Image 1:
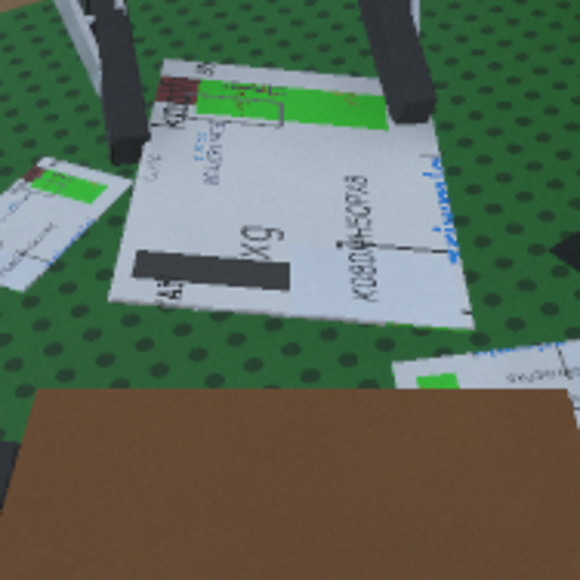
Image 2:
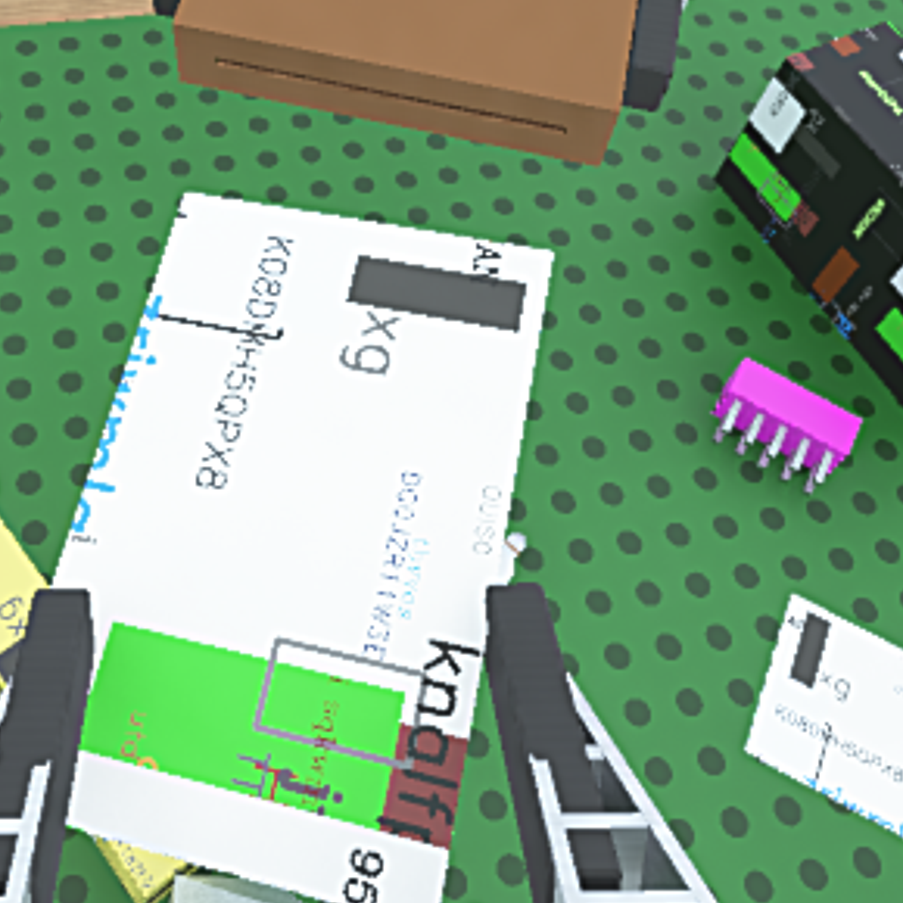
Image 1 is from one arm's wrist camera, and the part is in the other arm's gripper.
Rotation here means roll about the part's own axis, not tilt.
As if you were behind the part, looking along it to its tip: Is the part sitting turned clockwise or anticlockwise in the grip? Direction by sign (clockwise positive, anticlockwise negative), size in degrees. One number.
-6
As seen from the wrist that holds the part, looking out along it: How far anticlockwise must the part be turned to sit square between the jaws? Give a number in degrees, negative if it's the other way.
-6
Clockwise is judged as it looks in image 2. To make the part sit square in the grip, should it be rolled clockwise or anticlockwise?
Clockwise
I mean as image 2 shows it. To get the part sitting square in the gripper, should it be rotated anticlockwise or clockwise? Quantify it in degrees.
Clockwise, 6°
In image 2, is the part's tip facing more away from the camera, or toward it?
Away
